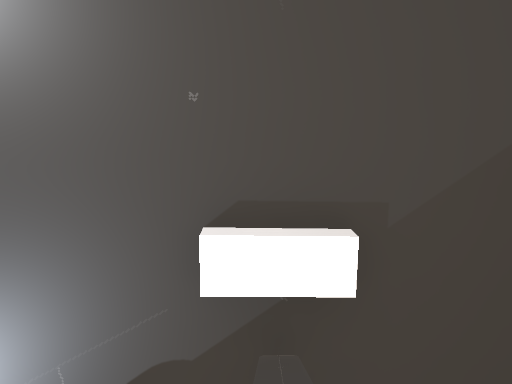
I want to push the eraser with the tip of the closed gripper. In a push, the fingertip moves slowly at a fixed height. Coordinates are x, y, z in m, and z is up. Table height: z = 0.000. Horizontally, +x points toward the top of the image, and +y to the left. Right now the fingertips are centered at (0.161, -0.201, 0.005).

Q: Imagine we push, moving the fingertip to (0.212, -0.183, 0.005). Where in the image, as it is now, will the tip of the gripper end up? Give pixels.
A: (226, 214)

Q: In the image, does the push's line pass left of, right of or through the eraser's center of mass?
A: Left of it

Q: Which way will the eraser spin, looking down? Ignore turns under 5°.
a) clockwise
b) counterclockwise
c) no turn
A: a
